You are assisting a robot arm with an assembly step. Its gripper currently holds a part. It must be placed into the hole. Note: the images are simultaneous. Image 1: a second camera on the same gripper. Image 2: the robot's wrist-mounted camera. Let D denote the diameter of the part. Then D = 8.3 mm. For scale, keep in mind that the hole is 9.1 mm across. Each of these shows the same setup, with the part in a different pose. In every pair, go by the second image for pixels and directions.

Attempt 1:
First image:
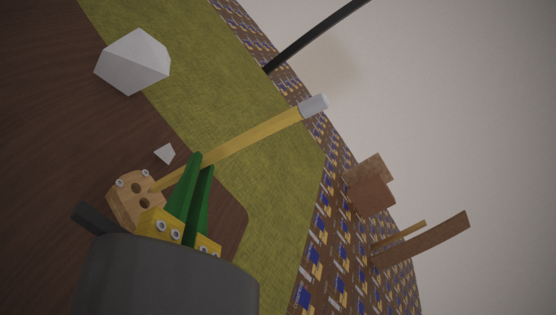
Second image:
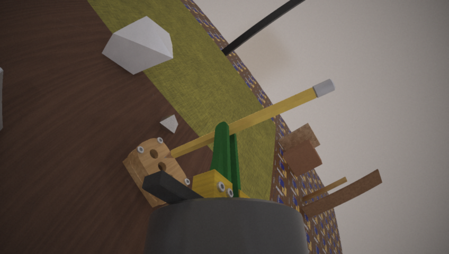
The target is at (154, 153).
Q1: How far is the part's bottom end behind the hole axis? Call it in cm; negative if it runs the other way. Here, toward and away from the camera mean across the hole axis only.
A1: 0.2

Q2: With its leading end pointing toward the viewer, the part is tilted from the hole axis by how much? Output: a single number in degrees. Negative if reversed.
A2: 2
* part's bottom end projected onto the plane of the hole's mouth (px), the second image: (161, 160)

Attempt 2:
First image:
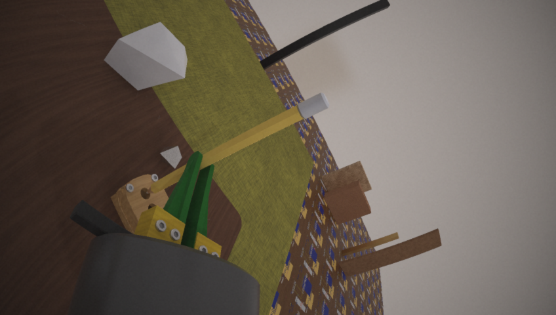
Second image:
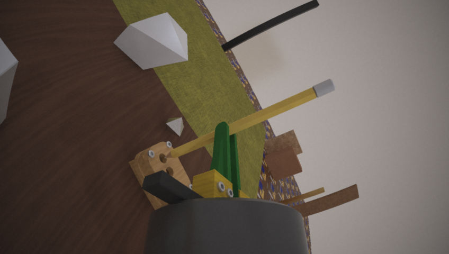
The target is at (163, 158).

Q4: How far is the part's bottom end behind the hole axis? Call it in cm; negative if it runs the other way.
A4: 0.0

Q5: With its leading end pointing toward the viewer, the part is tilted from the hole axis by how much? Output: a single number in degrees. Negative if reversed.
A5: 0
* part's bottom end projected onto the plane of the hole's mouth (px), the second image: (163, 158)

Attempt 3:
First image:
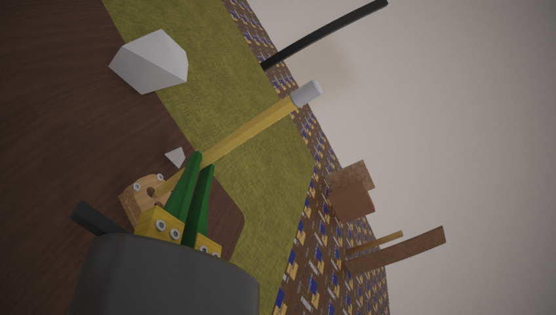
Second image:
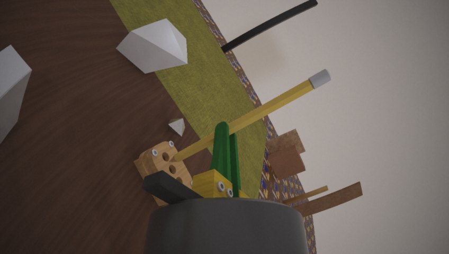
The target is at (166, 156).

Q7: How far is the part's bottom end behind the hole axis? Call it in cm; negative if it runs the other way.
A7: -0.8

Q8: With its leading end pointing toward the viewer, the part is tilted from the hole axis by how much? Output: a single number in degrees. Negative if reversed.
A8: -2
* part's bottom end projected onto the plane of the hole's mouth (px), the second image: (163, 164)

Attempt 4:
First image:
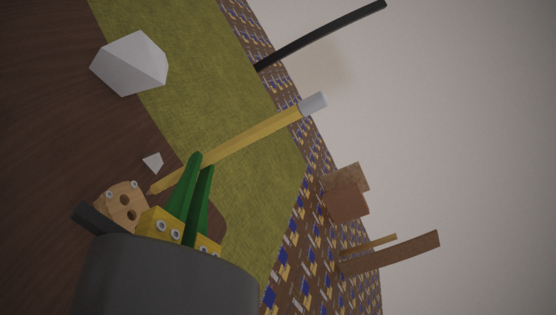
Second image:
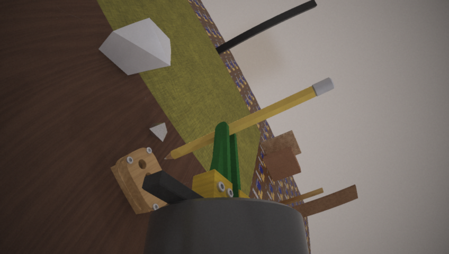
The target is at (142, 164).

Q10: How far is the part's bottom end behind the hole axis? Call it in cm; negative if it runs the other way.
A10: 0.9

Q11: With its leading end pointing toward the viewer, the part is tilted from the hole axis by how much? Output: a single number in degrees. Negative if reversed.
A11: 1
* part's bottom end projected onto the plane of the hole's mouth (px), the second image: (150, 164)

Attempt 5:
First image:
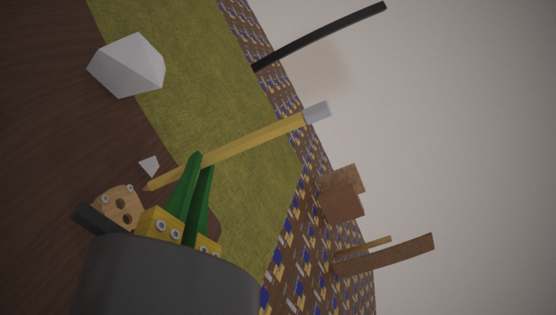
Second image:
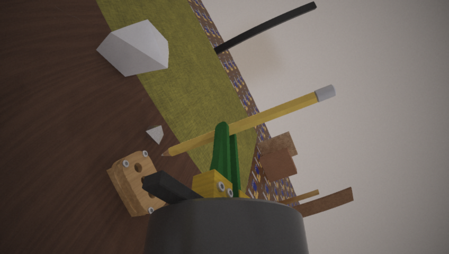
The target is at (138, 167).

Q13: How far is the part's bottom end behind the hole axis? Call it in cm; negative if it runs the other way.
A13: 0.9

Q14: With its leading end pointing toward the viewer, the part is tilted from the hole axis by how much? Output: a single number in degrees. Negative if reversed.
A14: 1
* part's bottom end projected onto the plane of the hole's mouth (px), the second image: (144, 162)
